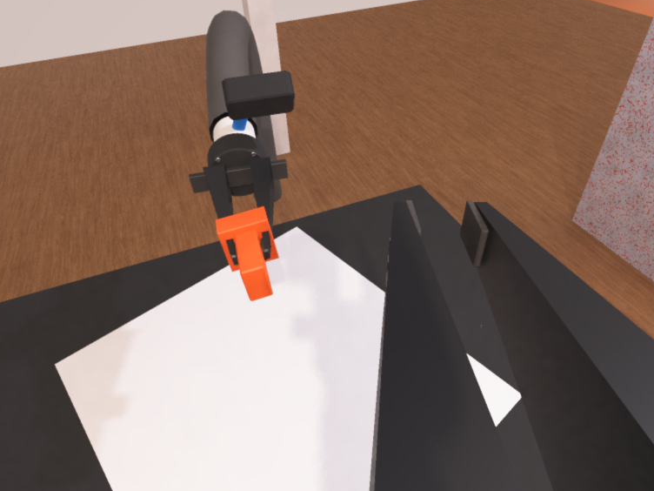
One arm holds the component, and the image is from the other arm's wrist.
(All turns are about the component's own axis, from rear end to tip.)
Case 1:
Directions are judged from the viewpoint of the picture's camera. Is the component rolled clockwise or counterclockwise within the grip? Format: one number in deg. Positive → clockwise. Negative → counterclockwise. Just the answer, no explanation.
-5.6
